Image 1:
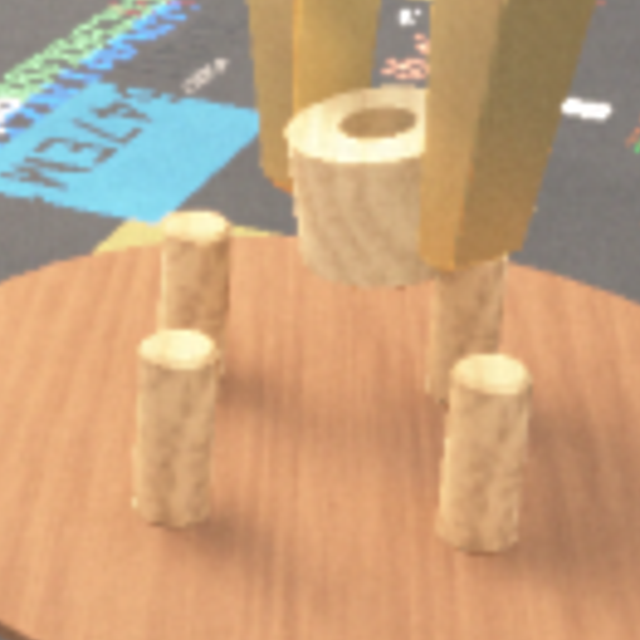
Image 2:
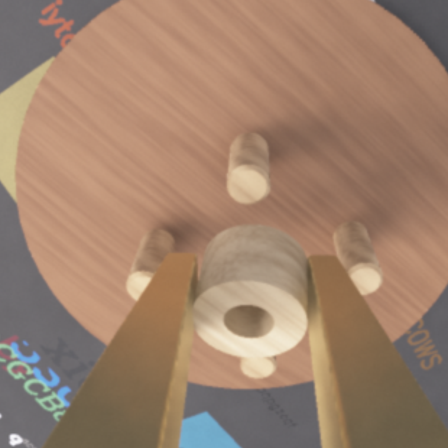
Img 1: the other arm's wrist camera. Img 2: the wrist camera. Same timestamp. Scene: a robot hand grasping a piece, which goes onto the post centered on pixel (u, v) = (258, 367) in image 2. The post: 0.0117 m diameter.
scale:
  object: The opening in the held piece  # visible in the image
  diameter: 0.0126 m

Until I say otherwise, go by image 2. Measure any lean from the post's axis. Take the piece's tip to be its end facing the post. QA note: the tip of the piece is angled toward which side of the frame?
Right
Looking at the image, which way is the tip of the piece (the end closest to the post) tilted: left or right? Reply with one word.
right
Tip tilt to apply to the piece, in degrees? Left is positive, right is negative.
+5°
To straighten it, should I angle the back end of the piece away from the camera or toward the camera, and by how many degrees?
Toward the camera, 10 degrees
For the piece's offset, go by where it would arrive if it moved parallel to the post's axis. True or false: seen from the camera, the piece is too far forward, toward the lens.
True
